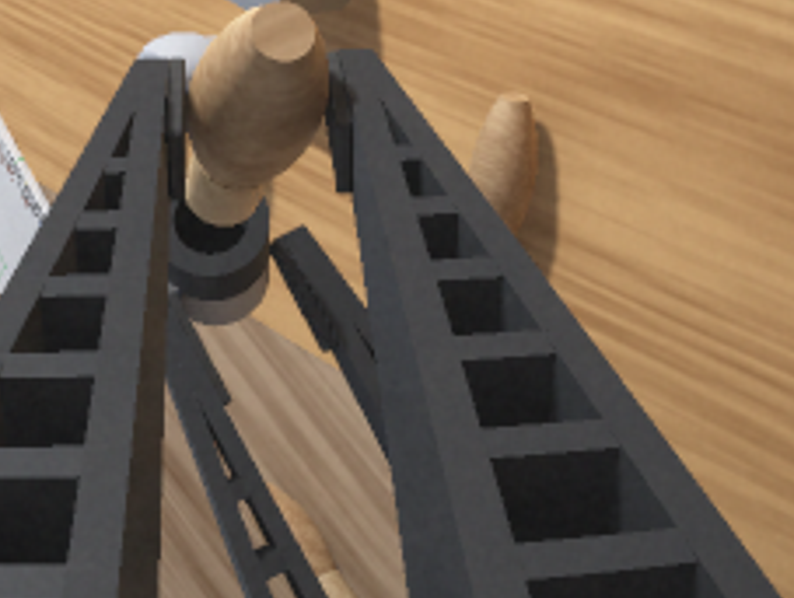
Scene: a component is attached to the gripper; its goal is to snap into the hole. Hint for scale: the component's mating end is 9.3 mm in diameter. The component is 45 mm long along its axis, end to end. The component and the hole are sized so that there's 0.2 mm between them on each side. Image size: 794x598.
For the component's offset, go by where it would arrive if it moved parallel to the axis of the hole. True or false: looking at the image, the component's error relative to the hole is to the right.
True
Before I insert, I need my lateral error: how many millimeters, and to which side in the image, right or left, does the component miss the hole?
1.8 mm, right
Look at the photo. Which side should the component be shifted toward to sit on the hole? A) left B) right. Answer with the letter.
A
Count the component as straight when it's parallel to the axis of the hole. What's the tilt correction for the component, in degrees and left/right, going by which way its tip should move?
8.4° right
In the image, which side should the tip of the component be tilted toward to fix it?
Right
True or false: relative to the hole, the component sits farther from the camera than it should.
False
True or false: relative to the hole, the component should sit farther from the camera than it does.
True
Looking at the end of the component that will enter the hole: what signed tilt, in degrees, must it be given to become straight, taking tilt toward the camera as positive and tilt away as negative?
2.7°
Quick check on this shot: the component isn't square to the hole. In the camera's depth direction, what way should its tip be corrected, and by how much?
Toward the camera, 2.7°
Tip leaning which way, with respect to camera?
Away from the camera.
